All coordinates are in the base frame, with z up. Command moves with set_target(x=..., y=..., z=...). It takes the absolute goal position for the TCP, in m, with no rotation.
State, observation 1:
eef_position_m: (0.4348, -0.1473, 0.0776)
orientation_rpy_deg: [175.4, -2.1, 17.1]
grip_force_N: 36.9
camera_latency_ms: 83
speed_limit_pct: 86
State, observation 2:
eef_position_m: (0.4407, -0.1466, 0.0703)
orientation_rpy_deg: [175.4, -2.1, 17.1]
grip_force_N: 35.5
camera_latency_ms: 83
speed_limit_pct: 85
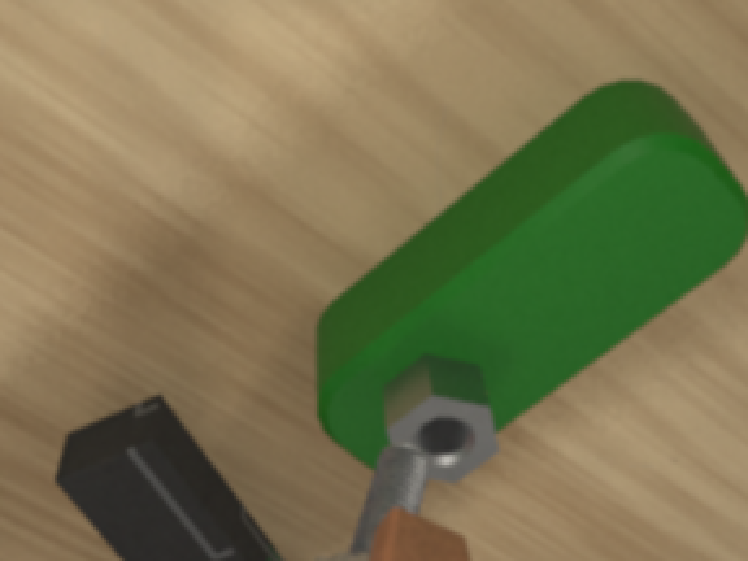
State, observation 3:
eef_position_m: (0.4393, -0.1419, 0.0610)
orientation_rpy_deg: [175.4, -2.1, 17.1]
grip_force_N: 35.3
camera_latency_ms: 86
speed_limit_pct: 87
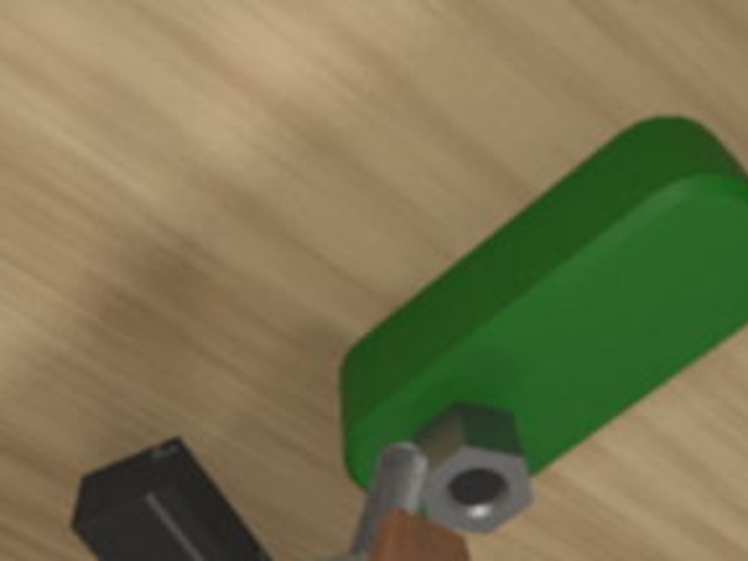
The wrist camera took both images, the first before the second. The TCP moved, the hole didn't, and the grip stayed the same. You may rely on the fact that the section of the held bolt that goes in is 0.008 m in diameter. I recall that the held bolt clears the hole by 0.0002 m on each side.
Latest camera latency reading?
86 ms
